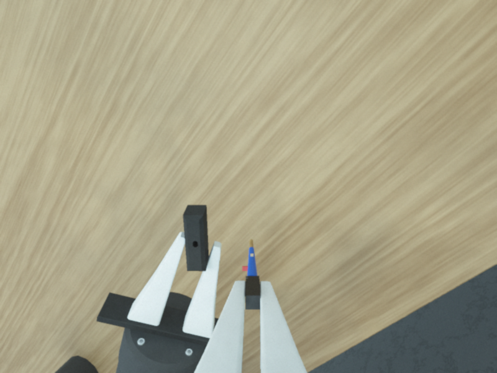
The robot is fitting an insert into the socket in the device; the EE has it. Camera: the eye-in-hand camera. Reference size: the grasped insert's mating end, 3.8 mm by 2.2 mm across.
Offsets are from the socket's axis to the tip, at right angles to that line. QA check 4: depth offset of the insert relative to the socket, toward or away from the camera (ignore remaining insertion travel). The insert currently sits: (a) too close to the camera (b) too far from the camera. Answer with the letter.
a
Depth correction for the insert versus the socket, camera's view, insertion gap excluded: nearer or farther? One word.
farther
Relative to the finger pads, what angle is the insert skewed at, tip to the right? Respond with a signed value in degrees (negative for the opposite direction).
-2
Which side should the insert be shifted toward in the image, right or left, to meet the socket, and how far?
Left, 31.9 mm
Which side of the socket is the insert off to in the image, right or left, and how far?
Right, 31.9 mm
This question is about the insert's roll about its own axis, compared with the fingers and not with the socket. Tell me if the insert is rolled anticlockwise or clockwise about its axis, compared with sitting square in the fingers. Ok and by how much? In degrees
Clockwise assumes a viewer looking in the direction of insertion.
Can't tell exactly from this view: probably between 34° clockwise and 8° anticlockwise. A closer look or another angle would help.
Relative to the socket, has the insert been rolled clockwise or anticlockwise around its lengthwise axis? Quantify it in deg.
Hard to tell from this view: probably between 35° clockwise and 8° anticlockwise. I'd look again from closer, or from another side.
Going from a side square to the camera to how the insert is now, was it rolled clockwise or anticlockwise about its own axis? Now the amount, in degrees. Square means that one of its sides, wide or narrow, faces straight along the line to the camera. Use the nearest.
Can't tell exactly from this view: probably between 23° clockwise and 19° anticlockwise. A closer look or another angle would help.
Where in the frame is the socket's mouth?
x=195, y=244
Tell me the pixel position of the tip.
x=251, y=241
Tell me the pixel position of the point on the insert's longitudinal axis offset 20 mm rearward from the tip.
x=251, y=262
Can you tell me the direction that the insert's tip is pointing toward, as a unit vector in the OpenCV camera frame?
[-0.01, -0.37, 0.93]
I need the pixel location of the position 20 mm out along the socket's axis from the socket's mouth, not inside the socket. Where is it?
x=188, y=265
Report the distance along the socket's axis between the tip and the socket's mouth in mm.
0.2 mm
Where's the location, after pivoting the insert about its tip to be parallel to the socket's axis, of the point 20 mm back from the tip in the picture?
x=250, y=262
